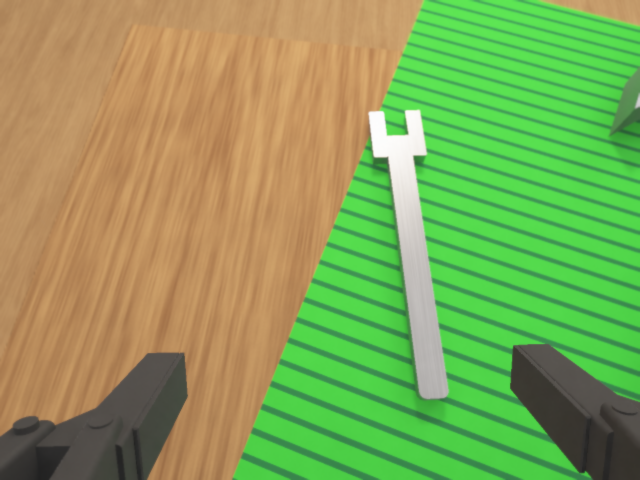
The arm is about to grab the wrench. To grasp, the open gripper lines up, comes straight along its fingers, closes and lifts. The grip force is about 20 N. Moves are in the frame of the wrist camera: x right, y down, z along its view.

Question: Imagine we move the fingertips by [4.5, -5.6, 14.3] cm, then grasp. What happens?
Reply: It's held firmly, and lifts cleanly.

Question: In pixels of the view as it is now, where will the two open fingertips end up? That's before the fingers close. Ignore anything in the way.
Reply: [331, 211] and [488, 208]

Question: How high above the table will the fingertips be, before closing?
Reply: 1.1 cm

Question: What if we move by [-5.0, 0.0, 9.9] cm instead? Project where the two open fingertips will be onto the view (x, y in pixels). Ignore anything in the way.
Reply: [142, 317] and [330, 313]

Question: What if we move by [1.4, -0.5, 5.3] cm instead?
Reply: [258, 324] and [491, 319]
